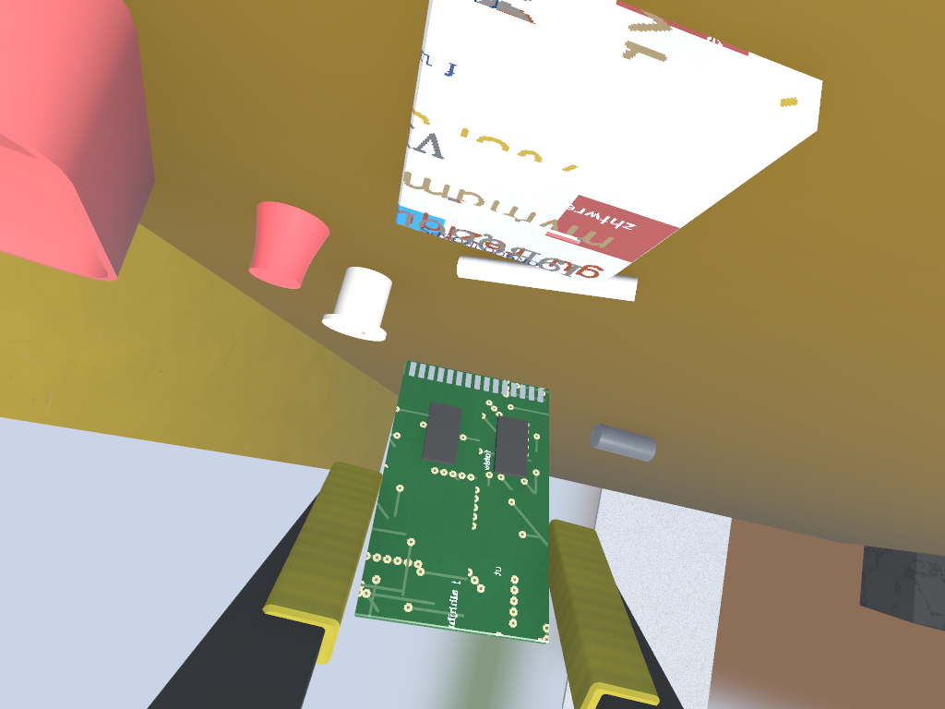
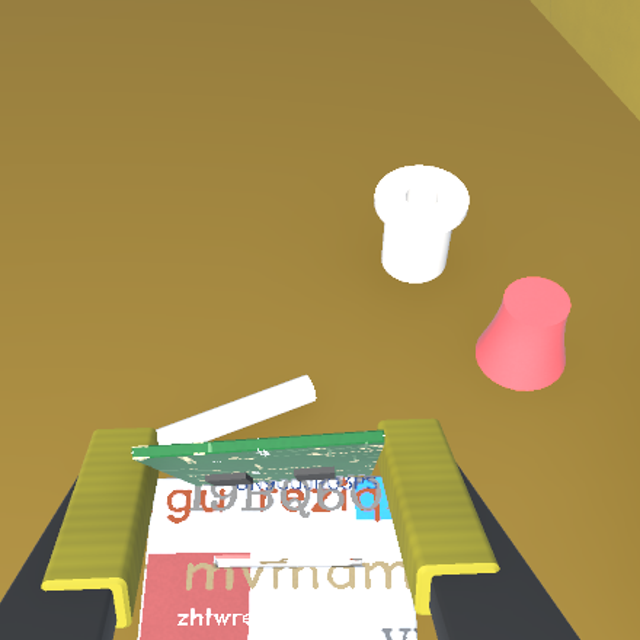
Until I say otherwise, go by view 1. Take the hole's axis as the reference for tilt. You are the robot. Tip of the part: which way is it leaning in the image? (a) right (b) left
b
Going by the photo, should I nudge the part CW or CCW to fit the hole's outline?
Nudge it 3° CW.
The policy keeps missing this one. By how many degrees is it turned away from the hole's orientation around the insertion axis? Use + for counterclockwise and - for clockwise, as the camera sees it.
3°
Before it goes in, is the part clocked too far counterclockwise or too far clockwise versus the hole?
counterclockwise
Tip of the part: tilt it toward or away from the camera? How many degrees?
Toward, 26°
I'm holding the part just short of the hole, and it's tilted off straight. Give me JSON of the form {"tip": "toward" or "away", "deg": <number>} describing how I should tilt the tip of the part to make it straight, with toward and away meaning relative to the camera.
{"tip": "toward", "deg": 26}
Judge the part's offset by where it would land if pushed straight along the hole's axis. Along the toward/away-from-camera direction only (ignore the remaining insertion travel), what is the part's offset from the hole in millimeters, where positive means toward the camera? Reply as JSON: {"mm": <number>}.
{"mm": 1}
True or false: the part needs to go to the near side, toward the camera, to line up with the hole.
False
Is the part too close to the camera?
Yes.
